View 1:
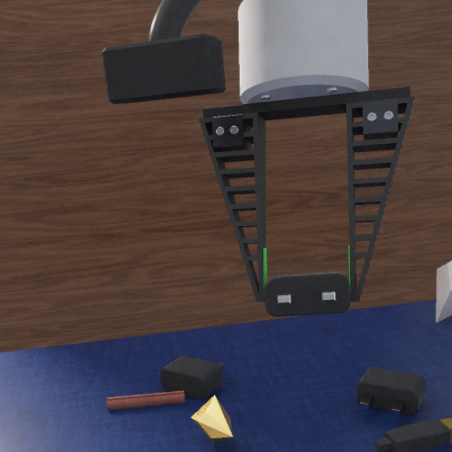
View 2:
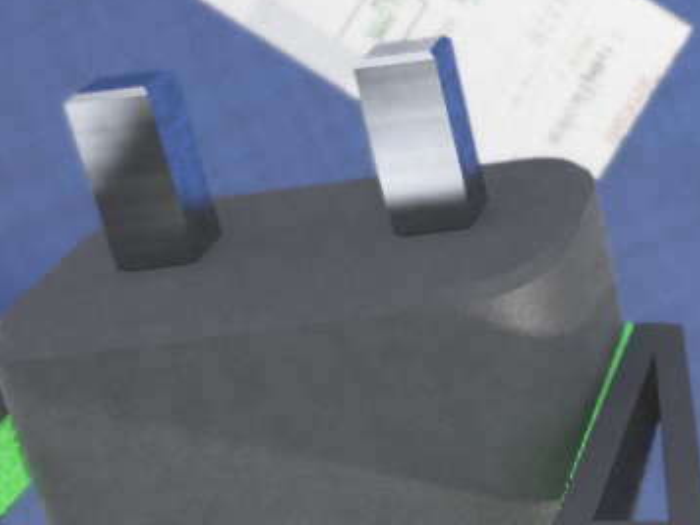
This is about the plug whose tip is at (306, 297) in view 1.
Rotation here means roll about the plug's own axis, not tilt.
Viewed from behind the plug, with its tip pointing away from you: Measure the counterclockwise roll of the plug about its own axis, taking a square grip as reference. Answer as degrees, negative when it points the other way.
-3
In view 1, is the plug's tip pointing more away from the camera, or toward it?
Toward
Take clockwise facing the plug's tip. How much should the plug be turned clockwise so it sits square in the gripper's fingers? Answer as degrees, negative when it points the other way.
3
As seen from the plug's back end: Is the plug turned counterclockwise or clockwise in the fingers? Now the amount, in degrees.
Clockwise, 3 deg
